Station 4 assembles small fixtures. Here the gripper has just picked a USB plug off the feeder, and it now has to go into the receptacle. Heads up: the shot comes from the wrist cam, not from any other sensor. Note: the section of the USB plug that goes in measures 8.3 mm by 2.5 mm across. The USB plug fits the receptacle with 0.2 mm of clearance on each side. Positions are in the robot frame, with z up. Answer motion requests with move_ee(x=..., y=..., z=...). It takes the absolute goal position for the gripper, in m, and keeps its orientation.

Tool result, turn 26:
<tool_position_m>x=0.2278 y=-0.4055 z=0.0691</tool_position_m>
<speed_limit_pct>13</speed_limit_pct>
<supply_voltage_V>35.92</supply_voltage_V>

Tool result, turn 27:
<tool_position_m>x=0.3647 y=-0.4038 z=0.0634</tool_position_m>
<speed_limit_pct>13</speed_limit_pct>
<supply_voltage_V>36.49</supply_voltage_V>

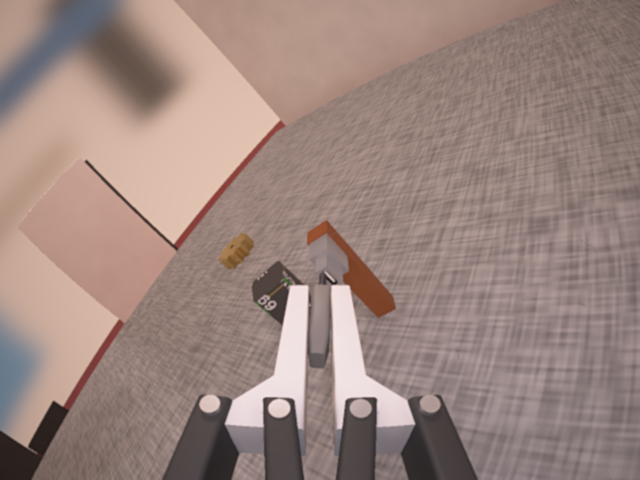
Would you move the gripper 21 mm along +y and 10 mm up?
move_ee(x=0.3647, y=-0.3828, z=0.0734)

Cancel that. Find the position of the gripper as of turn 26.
x=0.2278 y=-0.4055 z=0.0691
